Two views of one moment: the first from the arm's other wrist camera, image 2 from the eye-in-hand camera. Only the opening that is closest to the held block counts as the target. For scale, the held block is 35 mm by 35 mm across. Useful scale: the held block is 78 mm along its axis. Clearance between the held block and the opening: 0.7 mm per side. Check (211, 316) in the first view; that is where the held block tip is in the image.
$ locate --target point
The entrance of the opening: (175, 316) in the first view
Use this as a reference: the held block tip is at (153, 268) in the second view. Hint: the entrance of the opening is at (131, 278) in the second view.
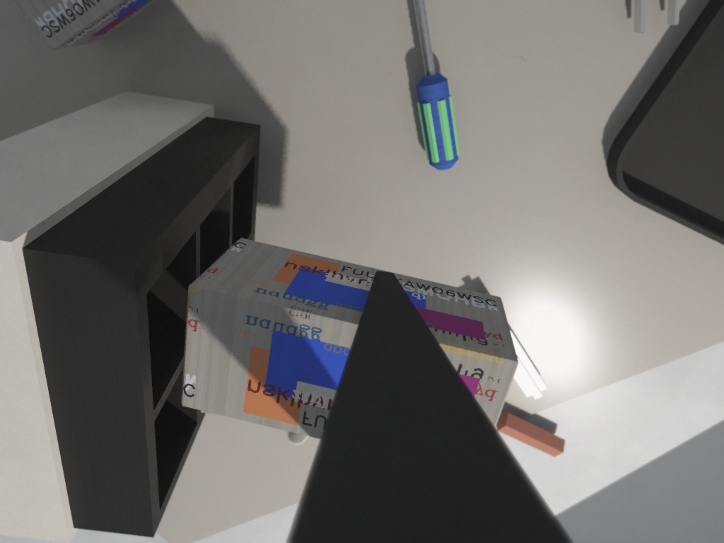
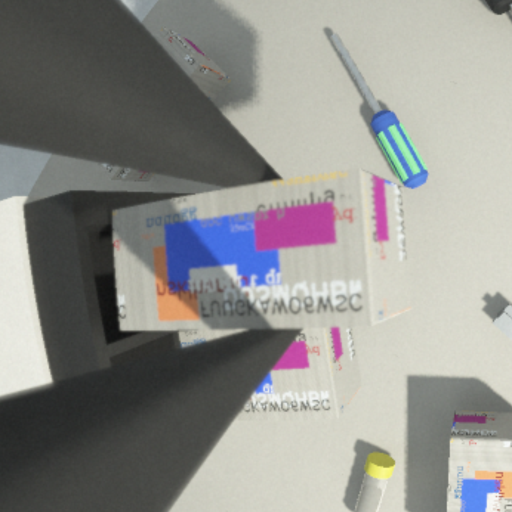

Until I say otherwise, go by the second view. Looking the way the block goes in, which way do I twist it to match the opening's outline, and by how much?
Counterclockwise, 5°
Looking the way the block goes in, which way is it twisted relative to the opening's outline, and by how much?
Clockwise, 5°
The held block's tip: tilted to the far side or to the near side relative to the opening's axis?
far side
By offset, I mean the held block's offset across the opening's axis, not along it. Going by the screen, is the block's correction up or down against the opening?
The correction is down on the screen.
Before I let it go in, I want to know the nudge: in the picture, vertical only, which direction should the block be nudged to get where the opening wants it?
Down
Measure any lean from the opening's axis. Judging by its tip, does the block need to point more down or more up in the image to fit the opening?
down
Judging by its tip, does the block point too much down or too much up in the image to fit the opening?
up
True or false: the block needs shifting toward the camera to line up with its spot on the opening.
False
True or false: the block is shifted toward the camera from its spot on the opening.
True
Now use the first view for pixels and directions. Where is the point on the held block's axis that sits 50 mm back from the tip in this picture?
(388, 357)
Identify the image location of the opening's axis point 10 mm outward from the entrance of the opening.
(211, 321)
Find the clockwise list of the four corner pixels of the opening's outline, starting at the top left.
(195, 230), (196, 332), (153, 411), (146, 294)
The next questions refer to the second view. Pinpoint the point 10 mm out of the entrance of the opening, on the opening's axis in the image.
(155, 275)
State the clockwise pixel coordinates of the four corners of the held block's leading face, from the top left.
(112, 212), (182, 218), (189, 315), (120, 328)
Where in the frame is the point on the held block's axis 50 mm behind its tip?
(290, 255)
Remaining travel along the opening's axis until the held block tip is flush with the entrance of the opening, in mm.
10 mm
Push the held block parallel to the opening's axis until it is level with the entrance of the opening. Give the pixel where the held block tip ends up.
(129, 272)
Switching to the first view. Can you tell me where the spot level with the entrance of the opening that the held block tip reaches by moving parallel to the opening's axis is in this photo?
(174, 311)
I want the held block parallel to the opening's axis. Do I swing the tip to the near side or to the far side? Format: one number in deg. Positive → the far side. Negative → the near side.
-4
